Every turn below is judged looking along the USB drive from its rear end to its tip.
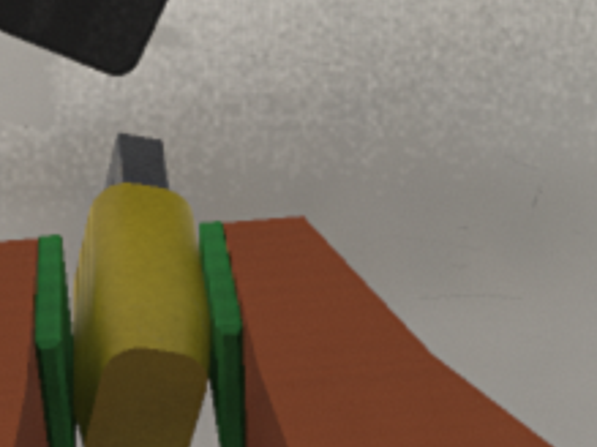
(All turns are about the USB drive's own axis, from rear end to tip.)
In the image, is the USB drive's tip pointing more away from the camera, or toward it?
away
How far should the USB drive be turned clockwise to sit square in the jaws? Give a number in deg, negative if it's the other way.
-16
